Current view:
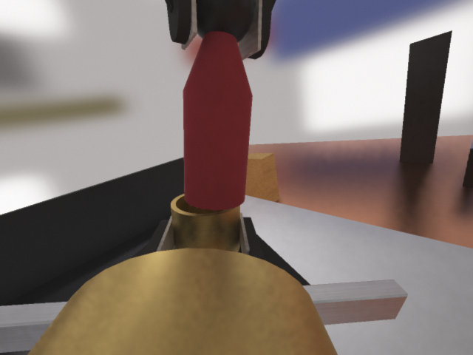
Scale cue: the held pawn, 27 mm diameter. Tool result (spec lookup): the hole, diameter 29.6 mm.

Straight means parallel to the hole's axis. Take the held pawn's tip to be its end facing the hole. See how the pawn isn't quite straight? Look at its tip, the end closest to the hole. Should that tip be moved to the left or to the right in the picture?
Right
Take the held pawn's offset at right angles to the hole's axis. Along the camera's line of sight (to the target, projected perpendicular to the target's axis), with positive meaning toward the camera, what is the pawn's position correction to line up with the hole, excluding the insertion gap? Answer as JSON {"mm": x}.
{"mm": -9}
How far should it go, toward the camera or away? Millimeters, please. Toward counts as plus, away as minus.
-9 mm
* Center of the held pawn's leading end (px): (215, 198)
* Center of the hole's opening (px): (206, 200)
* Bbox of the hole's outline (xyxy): [175, 190, 235, 213]
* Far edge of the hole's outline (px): (206, 191)
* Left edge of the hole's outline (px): (176, 202)
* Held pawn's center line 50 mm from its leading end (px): (219, 76)
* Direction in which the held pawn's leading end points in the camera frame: [-0.06, 0.97, 0.25]
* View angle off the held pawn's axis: 69°
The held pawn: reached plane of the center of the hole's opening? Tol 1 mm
No
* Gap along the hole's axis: 5 mm
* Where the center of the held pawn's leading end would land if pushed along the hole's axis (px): (215, 207)
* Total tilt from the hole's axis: 3°
